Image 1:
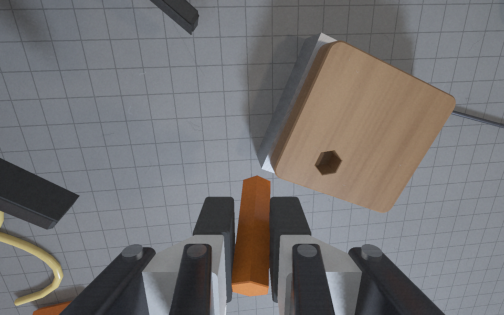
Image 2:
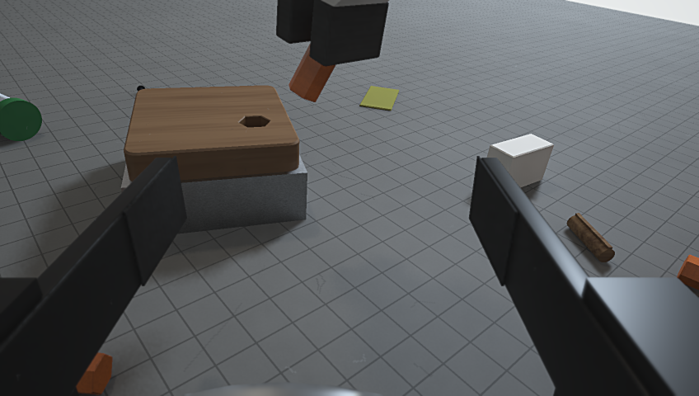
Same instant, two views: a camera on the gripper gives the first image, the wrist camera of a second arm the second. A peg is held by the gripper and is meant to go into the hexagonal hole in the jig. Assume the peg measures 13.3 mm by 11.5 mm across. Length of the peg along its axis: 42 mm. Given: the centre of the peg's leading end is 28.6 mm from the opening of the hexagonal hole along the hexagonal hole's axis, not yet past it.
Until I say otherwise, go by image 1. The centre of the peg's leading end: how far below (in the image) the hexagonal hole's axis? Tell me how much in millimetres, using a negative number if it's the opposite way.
-2.1
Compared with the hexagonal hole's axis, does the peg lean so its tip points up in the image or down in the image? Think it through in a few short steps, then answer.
Tip at (256, 184)
30 mm back along its center line: (252, 252)
If it were straight, that would be at (268, 225)
The difference has a component of 32.7 px down in the image
At about 2.53 px/mm, that's 32.7 / 2.53 = 12.9 mm
Its tail end leans asin(12.9 / 30) = 25° that way, so its tip points up in the image
So: up
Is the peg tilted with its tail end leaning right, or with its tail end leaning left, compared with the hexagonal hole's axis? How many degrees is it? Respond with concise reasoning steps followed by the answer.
Tip at (256, 184)
30 mm back along its center line: (252, 252)
If it were straight, that would be at (268, 225)
The difference has a component of 14.3 px left
At about 3.0 px/mm, that's 14.3 / 3.0 = 4.8 mm
Its tail end leans asin(4.8 / 30) = 9° that way, so its tip points right
So: left, 9°
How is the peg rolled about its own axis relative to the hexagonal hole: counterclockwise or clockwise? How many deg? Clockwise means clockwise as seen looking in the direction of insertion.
counterclockwise, 22°
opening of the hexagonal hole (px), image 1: (328, 162)
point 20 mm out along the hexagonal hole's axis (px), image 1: (344, 177)
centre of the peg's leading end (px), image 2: (301, 94)
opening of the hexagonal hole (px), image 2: (254, 121)
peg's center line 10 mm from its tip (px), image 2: (313, 72)
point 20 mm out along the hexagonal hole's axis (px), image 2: (253, 82)
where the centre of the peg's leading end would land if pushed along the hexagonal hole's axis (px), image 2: (300, 157)
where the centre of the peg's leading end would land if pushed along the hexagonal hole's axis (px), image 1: (250, 162)
